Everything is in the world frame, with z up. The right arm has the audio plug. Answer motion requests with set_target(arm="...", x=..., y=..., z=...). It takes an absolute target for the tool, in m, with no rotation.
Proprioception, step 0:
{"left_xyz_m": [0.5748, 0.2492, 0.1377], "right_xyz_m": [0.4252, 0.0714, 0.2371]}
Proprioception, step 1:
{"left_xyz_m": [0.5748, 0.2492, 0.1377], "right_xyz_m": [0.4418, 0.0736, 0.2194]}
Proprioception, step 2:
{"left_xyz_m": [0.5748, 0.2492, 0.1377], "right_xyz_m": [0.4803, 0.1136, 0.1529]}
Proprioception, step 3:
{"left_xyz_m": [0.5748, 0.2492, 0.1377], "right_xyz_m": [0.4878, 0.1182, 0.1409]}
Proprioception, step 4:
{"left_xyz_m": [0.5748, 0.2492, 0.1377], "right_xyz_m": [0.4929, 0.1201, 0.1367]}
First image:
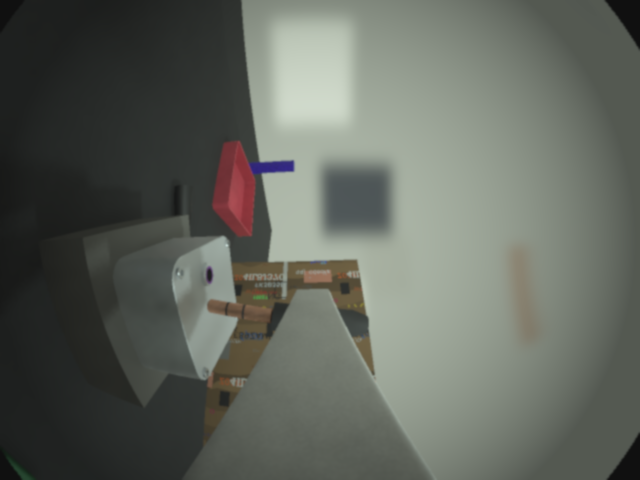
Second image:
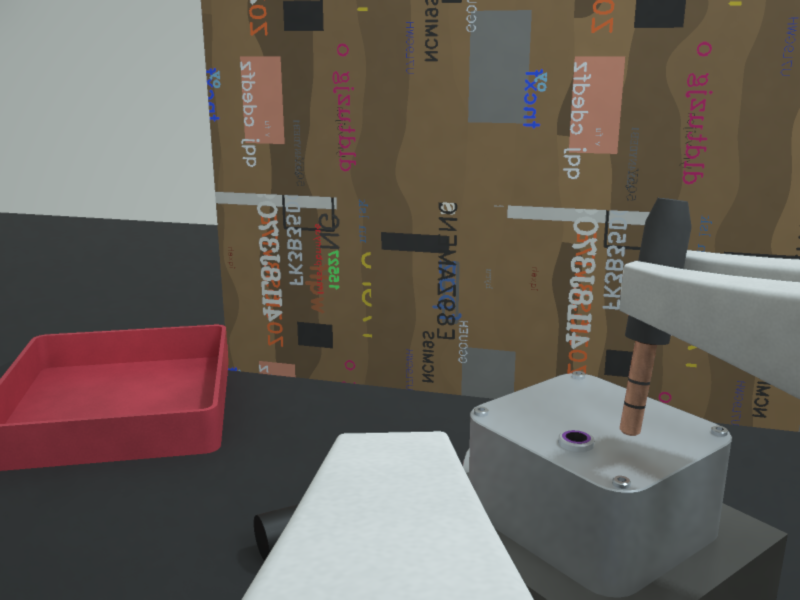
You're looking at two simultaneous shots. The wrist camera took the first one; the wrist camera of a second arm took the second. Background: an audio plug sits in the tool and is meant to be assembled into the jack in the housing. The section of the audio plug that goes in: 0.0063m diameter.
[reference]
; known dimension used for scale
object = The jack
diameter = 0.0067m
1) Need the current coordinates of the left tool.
[0.5748, 0.2492, 0.1377]
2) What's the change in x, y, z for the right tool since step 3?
[0.0051, 0.0019, -0.0042]
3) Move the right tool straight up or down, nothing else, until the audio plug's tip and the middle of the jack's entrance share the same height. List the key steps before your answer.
Now at [0.4929, 0.1201, 0.1367]
Move by [0.0000, 0.0000, -0.0025]
x: 0.4929 + 0.0000 = 0.4929
y: 0.1201 + 0.0000 = 0.1201
z: 0.1367 - 0.0025 = 0.1342
Answer: set_target(arm="right", x=0.4929, y=0.1201, z=0.1342)
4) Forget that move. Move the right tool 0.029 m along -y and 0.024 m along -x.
set_target(arm="right", x=0.4689, y=0.0911, z=0.1367)
